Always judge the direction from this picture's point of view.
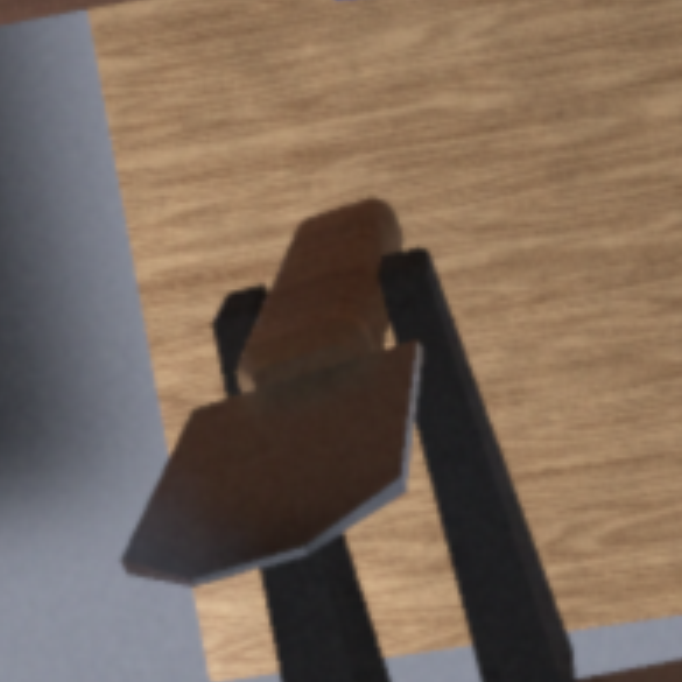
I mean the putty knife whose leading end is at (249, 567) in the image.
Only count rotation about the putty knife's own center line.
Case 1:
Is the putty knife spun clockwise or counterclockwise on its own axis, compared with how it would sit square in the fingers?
Counterclockwise
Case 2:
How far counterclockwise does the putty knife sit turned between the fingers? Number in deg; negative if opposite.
+4.4
